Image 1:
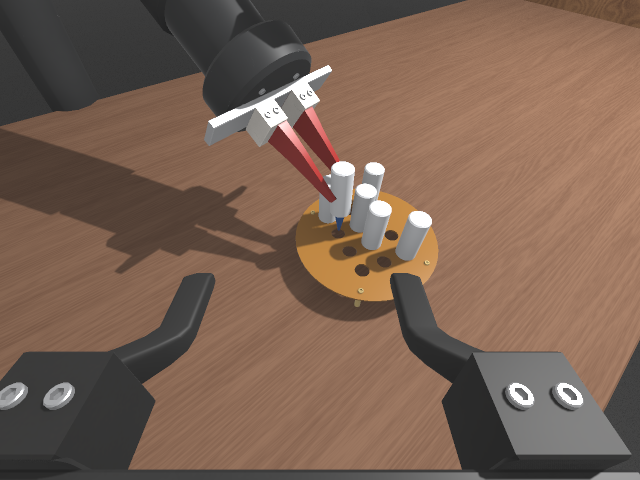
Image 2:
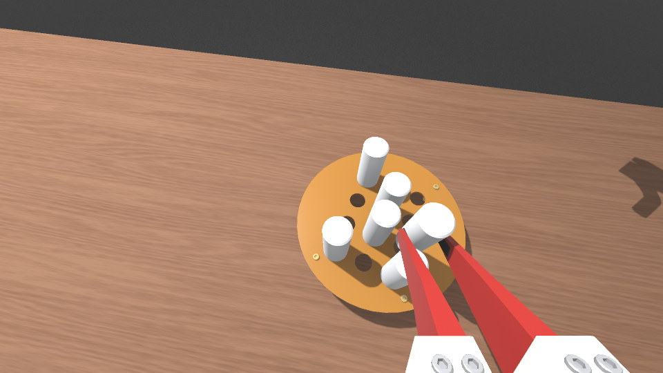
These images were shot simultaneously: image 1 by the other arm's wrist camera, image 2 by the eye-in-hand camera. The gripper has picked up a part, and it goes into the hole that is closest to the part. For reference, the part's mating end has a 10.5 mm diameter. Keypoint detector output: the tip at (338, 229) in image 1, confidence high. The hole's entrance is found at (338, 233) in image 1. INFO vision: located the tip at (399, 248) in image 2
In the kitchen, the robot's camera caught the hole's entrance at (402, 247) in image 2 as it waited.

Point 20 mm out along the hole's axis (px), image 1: (340, 218)
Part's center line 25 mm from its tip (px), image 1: (340, 210)
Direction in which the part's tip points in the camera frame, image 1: [0.00, 0.64, 0.77]
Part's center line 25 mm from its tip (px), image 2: (409, 240)
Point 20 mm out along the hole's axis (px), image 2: (410, 239)
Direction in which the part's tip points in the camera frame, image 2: [0.00, 0.43, 0.90]
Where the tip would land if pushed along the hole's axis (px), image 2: (398, 249)
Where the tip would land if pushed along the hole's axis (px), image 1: (338, 230)
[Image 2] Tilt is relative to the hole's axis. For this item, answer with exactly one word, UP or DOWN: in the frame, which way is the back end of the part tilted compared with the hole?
DOWN
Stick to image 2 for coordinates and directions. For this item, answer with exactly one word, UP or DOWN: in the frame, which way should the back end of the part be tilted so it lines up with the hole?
UP
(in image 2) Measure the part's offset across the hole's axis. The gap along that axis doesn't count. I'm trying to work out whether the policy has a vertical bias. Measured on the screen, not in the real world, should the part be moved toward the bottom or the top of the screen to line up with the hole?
Top
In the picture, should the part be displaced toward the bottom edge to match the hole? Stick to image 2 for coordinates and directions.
No
